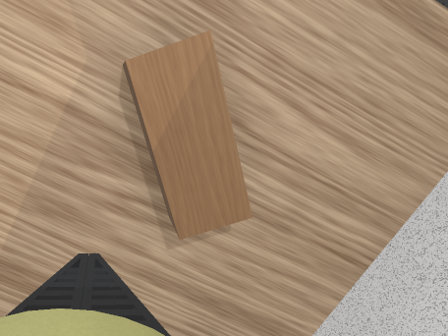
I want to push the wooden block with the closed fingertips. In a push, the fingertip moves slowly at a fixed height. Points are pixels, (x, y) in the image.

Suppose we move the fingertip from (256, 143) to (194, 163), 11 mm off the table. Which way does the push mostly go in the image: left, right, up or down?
left

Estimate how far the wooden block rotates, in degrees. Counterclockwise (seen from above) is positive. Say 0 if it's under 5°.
-31
